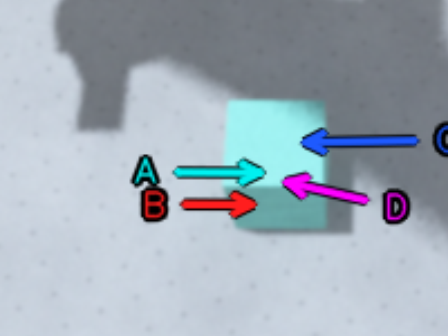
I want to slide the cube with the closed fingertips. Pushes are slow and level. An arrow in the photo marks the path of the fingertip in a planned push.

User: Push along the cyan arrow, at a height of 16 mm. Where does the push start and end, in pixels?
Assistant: From (178, 172) to (259, 172)

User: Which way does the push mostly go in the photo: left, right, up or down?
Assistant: right

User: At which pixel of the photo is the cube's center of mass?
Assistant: (278, 166)

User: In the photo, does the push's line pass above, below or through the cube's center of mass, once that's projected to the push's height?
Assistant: Through it

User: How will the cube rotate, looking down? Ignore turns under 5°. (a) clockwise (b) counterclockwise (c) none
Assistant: c
